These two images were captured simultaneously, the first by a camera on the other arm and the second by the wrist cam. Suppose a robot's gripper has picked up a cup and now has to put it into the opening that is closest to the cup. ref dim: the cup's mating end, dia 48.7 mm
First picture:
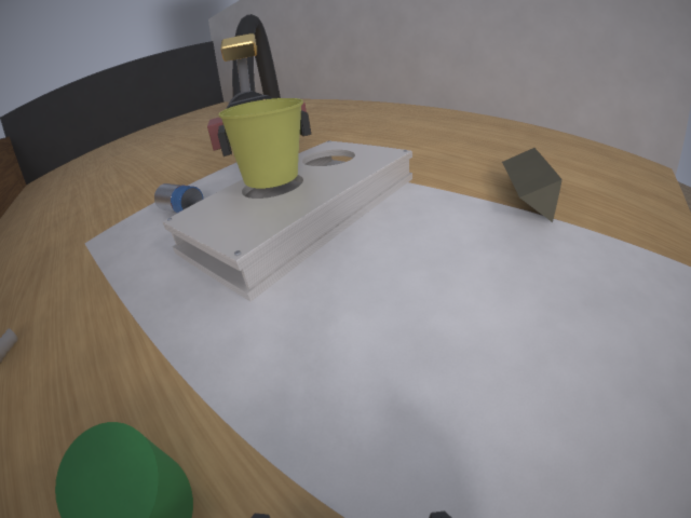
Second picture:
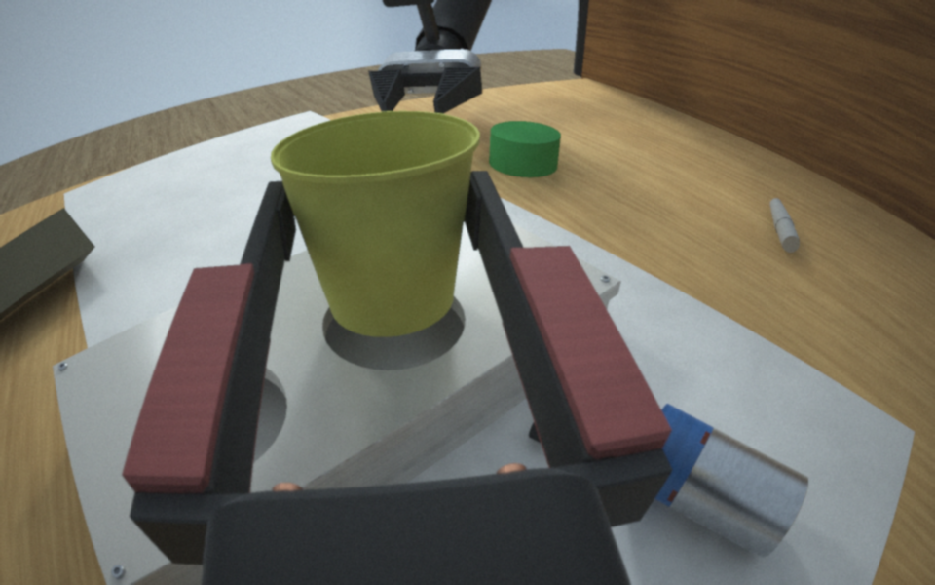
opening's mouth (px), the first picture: (272, 184)
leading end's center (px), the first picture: (270, 176)
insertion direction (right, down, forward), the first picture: [0.09, 0.81, 0.58]
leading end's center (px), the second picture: (391, 297)
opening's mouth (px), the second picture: (393, 318)
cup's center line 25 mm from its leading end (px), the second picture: (385, 241)
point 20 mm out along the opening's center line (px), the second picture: (390, 277)
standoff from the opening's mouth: 8.8 mm
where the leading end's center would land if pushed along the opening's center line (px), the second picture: (393, 314)
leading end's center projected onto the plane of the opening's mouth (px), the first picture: (272, 185)
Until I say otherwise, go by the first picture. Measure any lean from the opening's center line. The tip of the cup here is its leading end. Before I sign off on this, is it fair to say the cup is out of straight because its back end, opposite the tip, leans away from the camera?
No
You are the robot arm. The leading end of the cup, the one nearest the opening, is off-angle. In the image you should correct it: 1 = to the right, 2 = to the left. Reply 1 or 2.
1
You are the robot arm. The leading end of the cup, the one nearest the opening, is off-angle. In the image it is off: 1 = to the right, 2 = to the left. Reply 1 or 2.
2
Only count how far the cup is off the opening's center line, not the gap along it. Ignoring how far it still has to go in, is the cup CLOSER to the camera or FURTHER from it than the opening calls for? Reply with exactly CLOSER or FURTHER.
CLOSER
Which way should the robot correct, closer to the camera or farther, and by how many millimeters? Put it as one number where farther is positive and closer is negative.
+2.5 mm
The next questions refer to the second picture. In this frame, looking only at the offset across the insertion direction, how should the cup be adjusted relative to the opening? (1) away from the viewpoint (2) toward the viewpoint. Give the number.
2
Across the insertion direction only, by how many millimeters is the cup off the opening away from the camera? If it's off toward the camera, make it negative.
+2.5 mm
